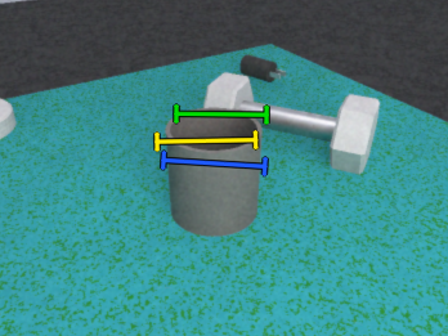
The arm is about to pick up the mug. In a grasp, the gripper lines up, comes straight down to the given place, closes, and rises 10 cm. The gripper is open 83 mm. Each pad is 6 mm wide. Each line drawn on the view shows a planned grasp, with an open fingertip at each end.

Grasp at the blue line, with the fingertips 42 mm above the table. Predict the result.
It's held firmly, and lifts cleanly.
